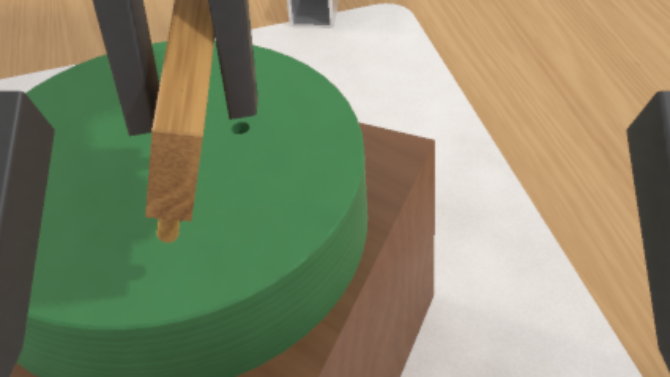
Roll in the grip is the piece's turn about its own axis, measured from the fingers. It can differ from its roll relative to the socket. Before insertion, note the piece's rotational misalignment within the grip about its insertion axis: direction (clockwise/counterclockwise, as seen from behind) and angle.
Clockwise, 7°

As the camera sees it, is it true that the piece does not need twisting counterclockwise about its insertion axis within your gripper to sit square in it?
No

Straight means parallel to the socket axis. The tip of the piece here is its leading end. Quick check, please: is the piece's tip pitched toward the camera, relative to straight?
No

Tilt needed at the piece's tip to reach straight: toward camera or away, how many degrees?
Toward, 11°

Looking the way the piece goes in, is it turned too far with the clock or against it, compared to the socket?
Against it

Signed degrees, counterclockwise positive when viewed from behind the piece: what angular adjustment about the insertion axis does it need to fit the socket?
-24

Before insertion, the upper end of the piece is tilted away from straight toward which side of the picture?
Right

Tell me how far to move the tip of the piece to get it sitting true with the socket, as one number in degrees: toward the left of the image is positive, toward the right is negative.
-11°

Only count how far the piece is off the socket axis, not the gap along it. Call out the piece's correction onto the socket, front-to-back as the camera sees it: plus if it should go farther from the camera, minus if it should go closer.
+13.6 mm

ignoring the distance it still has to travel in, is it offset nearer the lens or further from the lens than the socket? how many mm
nearer the lens, 13.6 mm

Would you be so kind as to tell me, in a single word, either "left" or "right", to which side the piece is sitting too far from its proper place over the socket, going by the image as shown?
left
